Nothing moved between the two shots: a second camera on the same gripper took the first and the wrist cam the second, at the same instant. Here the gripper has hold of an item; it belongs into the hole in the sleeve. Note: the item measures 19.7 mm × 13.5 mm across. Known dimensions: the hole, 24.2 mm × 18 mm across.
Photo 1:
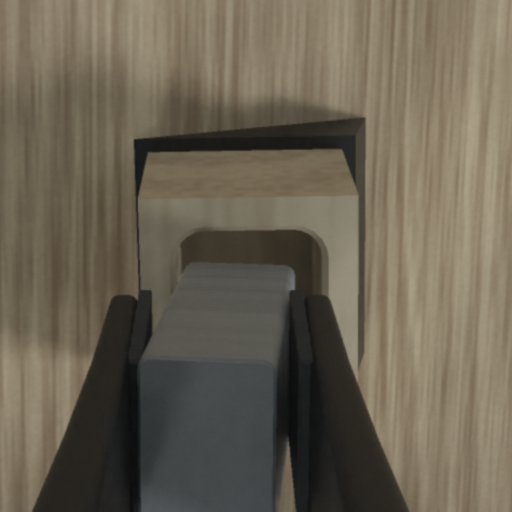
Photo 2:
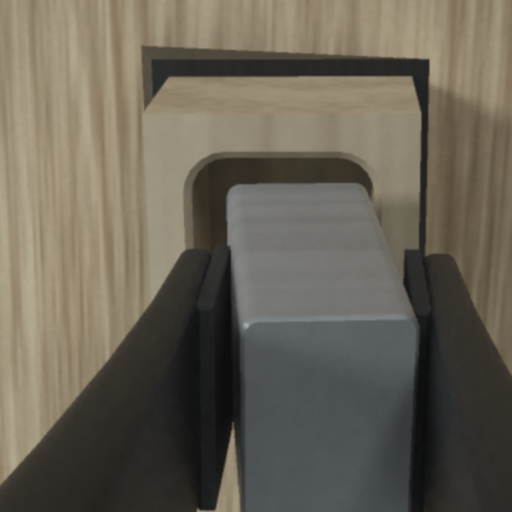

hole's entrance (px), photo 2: [283, 278]
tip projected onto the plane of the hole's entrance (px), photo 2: [297, 270]
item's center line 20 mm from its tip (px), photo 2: [313, 363]
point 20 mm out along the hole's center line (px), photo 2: [273, 346]
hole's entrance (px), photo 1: [250, 324]
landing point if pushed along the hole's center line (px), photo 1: [238, 331]
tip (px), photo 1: [239, 340]
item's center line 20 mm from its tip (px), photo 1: [221, 402]
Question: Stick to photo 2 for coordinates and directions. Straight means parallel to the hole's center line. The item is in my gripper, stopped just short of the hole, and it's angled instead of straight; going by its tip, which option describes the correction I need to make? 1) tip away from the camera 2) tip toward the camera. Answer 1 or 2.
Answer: 1
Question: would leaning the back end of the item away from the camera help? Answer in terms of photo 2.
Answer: no
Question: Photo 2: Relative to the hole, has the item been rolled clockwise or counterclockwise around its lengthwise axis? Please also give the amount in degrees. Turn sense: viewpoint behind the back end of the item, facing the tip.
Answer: 1° clockwise
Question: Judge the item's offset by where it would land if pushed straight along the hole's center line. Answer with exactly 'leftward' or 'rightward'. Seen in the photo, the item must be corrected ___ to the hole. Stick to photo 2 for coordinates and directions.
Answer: leftward
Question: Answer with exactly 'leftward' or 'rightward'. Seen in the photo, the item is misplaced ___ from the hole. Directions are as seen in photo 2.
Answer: rightward
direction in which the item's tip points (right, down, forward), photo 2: [-0.09, -0.40, 0.91]
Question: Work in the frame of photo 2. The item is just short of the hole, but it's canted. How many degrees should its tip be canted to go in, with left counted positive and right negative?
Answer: -7°
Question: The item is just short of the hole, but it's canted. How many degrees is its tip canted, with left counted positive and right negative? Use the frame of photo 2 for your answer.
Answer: +7°
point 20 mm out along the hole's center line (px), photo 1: [254, 395]
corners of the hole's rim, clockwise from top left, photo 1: [175, 233], [322, 231], [322, 412], [180, 415]
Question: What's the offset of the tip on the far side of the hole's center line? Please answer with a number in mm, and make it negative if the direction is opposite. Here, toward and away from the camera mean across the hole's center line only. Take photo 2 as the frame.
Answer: -1
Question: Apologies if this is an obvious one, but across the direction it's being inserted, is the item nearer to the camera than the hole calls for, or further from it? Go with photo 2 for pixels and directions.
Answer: nearer
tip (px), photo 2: [296, 279]
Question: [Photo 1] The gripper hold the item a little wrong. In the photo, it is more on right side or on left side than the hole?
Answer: Left side
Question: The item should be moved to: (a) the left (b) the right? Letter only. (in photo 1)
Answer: b
